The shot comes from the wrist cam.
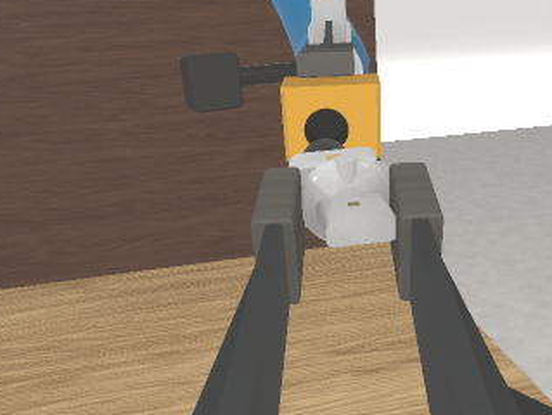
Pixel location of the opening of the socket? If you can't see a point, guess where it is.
(326, 130)
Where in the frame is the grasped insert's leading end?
(324, 161)
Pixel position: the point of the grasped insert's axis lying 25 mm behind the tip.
(339, 188)
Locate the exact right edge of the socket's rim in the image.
(348, 131)
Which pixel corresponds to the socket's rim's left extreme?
(304, 129)
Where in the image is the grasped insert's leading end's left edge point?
(301, 161)
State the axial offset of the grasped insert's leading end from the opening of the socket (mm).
41.5
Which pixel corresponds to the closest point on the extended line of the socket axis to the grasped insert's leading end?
(324, 167)
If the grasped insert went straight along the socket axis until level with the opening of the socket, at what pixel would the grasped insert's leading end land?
(326, 125)
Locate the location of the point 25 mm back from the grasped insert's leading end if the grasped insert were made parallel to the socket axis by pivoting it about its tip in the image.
(322, 191)
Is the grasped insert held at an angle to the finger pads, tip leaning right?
no
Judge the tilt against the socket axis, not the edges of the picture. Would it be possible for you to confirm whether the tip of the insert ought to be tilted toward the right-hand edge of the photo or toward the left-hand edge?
It ought to be tilted toward the right-hand edge.
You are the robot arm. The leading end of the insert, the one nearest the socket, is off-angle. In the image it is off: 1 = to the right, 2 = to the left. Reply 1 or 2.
2
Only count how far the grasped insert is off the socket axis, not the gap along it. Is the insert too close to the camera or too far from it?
Too close
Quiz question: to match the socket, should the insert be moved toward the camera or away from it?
Away from it
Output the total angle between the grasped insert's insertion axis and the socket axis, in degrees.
11
